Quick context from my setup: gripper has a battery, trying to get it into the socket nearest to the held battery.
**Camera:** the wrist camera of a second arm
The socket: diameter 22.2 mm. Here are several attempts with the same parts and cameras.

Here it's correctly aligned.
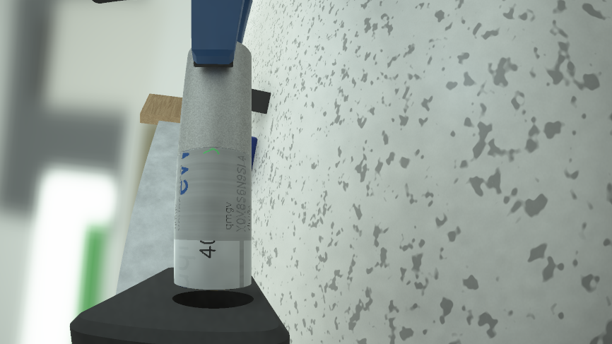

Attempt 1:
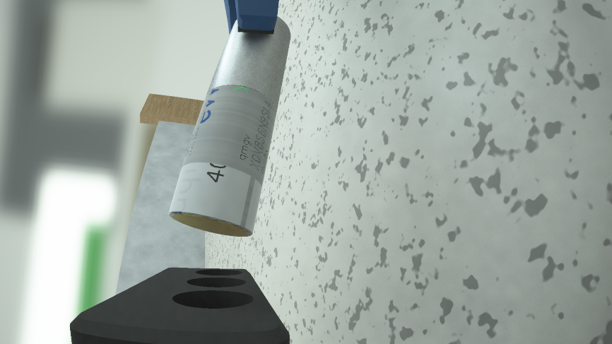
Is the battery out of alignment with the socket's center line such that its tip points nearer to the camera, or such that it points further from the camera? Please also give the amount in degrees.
Nearer, 7.3°
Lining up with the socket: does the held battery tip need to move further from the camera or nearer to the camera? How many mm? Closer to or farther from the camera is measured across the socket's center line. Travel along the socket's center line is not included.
Further, 8.1 mm
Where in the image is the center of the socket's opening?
(212, 298)
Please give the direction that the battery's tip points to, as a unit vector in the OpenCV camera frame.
[-0.20, 0.93, -0.30]

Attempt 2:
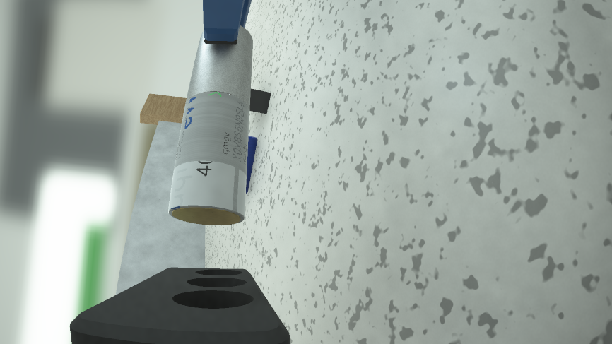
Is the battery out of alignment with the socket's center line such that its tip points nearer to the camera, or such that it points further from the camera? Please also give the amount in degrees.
Nearer, 9.7°
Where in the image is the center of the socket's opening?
(212, 298)
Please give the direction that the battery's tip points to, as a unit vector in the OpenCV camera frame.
[-0.04, 0.95, -0.32]

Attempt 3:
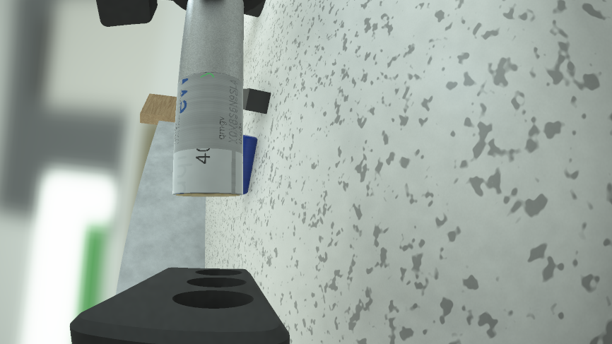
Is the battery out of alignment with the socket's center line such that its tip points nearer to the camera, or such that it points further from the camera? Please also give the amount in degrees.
Further, 6.1°
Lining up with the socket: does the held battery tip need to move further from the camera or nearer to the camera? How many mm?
Nearer, 6.2 mm
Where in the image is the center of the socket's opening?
(212, 298)
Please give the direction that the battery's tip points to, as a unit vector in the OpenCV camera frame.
[0.00, 1.00, -0.05]
